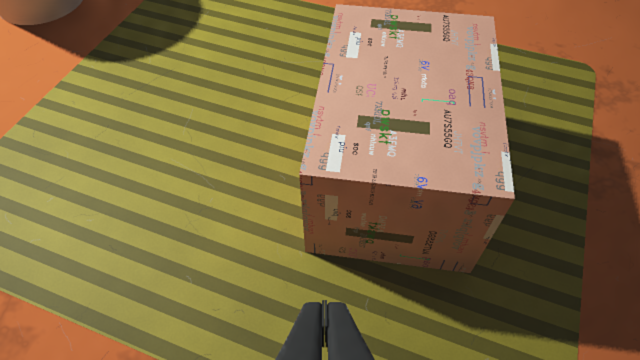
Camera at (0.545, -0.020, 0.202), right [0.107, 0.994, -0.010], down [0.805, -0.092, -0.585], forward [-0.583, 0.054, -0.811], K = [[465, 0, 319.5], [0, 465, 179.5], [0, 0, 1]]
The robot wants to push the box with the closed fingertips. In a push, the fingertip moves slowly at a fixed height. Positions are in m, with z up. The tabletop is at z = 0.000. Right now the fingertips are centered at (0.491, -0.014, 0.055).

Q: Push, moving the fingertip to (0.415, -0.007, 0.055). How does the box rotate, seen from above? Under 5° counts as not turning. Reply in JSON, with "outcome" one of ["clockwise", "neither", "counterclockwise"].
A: {"outcome": "clockwise"}

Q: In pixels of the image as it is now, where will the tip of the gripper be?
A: (319, 133)

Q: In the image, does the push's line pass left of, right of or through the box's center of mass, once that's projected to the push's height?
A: Left of it

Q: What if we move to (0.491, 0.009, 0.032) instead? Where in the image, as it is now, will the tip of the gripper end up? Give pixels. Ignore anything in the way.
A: (386, 325)

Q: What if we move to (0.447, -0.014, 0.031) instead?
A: (313, 229)

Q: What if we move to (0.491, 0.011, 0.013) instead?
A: (385, 341)
